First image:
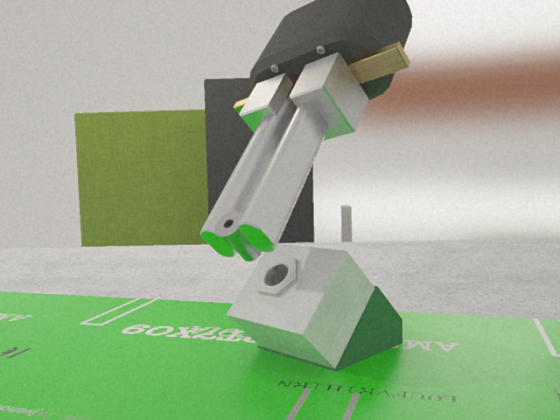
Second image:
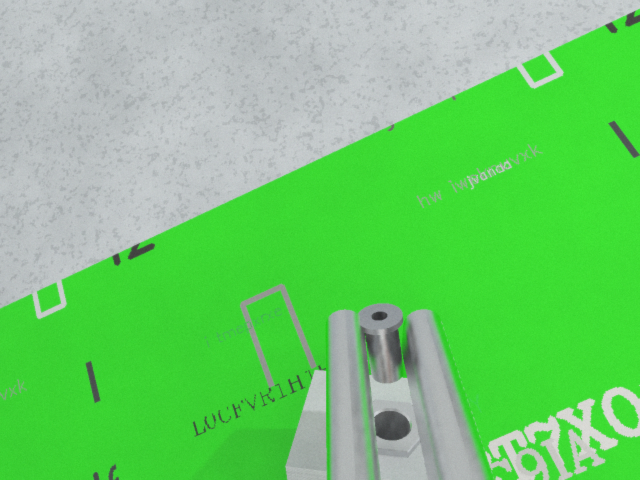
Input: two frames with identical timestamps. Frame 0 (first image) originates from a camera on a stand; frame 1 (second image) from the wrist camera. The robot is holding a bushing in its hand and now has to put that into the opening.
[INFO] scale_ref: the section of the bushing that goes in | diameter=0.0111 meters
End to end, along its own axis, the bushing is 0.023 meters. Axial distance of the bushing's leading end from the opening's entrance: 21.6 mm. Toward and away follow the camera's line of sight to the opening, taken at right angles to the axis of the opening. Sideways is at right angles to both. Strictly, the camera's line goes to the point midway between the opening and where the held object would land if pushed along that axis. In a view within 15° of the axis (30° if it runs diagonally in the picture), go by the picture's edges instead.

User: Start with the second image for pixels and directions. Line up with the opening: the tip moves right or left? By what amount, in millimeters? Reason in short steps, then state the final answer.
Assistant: Tip at (387, 372), opening at (390, 423)
Gap along the axis ≈ 21.6 mm
Pushed straight in, it lands at (387, 418)
Its miss has a component of 2.8 px left
Scale that way ≈ 2.82 px/mm
Offset = 2.8 / 2.82 = 1.0 mm
Answer: Right, 1.0 mm
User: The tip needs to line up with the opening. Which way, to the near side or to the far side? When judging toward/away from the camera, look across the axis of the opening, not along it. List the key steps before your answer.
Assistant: The second image: tip at (387, 372), opening at (390, 423)
The first image: tip at (252, 252), opening at (275, 274)
Let g be the gap along the axis, d the offset away from the second image's camera, and s the offset to the right in the second image
s ≈ -1.0 mm
In the second image it looks 16.4 mm out along the axis: 0.69 g + 0.73 d = 16.4
In the first image it looks 15.6 mm out along the axis: 0.78 g - 0.32 d + 0.54 s = 15.6
Solving: g = 21.6 mm, d = 2.1 mm
Answer: Near side
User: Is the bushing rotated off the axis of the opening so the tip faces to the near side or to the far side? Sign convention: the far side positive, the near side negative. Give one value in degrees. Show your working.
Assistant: Tip at (387, 372)
20 mm back along its center line: (380, 324)
If it were straight, that would be at (387, 324)
The difference has a component of 0.8 px to the far side
At about 1.85 px/mm, that's 0.8 / 1.85 = 0.4 mm
Its tail end leans asin(0.4 / 20) = 1° that way, so its tip points to the near side
Answer: -1
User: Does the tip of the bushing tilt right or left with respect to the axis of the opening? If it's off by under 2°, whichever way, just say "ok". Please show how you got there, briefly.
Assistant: Tip at (387, 372)
20 mm back along its center line: (380, 324)
If it were straight, that would be at (387, 324)
The difference has a component of 6.8 px left
At about 3.11 px/mm, that's 6.8 / 3.11 = 2.2 mm
Its tail end leans asin(2.2 / 20) = 6° that way, so its tip points right
Answer: Right
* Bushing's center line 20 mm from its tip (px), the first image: (231, 227)
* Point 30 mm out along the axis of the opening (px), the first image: (243, 238)
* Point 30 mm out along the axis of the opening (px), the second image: (390, 357)
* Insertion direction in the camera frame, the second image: [0.06, 0.89, 0.45]
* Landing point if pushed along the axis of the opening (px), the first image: (275, 277)
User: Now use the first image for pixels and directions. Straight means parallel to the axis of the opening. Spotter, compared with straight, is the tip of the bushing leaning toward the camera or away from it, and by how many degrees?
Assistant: Away from the camera, 6°
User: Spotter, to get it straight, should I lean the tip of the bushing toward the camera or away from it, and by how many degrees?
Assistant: Toward the camera, 6°
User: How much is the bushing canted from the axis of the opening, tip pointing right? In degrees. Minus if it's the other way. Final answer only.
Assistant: -2
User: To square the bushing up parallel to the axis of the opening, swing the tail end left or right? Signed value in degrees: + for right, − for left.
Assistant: -2
